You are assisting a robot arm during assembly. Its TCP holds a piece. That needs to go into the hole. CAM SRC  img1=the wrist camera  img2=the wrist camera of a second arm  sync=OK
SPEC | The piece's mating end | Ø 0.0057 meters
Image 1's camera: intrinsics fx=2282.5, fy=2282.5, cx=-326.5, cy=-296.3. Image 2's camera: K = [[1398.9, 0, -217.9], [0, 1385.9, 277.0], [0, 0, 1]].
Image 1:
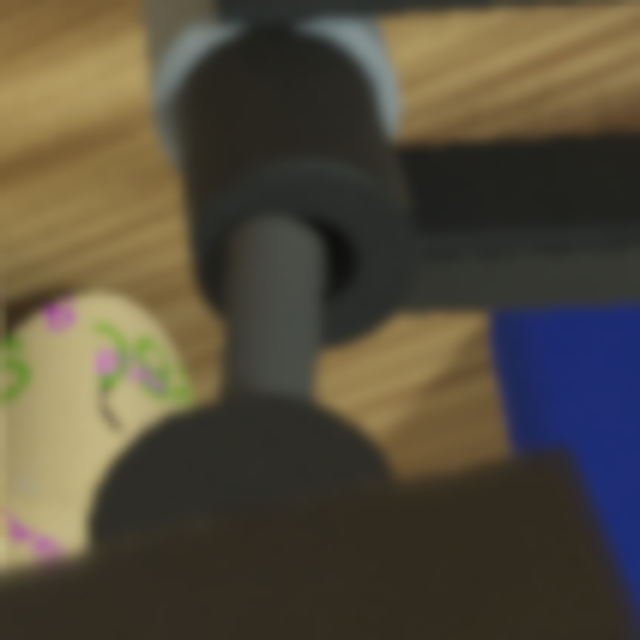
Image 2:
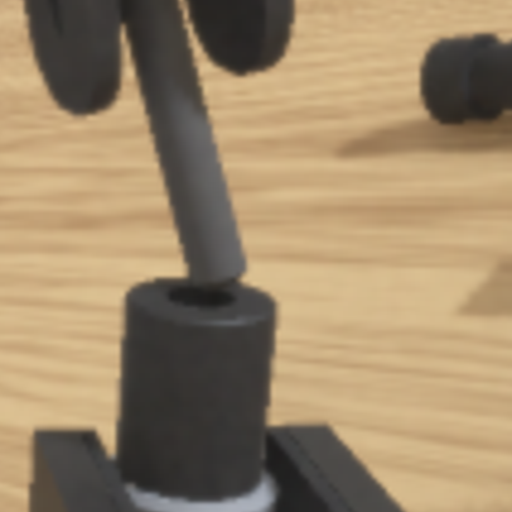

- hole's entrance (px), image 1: (305, 261)
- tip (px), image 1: (277, 237)
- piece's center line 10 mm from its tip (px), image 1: (269, 364)
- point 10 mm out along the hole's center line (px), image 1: (323, 355)
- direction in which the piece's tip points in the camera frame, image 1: [0.25, -0.58, 0.77]
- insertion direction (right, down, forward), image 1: [0.15, -0.34, 0.93]
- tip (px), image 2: (220, 283)
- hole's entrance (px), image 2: (200, 297)
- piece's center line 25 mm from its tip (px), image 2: (158, 40)
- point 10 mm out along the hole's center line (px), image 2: (208, 199)
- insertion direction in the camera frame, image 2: [0.02, 0.95, 0.30]
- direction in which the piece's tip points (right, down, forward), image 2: [0.29, 0.95, 0.14]
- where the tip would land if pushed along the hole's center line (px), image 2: (220, 291)
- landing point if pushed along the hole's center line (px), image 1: (275, 230)

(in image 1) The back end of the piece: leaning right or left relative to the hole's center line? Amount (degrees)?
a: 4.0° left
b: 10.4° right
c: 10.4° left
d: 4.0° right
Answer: c

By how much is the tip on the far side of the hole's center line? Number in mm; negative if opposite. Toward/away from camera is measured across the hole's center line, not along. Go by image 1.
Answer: -2.6

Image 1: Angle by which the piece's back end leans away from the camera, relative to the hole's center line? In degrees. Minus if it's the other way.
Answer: 14.7

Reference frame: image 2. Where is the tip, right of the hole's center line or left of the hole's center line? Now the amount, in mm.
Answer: right, 1.8 mm

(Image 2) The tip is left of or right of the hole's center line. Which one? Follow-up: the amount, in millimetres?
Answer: right, 1.8 mm
